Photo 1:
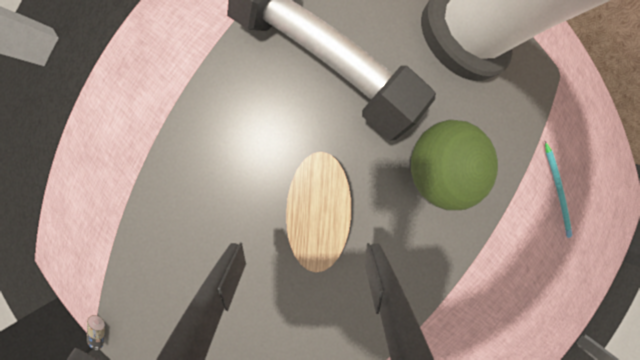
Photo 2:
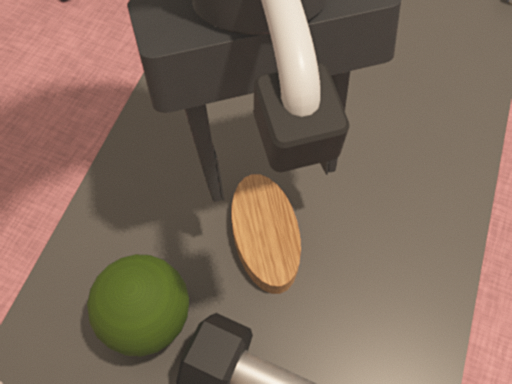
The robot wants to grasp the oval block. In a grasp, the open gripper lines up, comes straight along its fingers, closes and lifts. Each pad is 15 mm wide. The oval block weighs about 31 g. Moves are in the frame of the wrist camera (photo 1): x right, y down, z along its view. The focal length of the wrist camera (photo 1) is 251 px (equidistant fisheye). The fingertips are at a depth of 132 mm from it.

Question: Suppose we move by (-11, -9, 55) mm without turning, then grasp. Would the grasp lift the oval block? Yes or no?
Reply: No

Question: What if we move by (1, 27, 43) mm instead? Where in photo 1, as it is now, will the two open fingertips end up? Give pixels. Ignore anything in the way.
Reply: (264, 271) and (355, 271)

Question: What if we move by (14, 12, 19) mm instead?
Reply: (275, 263) and (382, 262)

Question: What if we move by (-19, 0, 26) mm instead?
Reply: (228, 241) and (329, 243)

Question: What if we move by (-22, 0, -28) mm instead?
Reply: (185, 265) and (326, 273)

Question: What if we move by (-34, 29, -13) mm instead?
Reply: (187, 302) and (303, 313)

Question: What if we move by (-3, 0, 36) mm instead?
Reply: (254, 238) and (351, 238)

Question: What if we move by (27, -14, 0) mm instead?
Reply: (291, 231) and (412, 227)
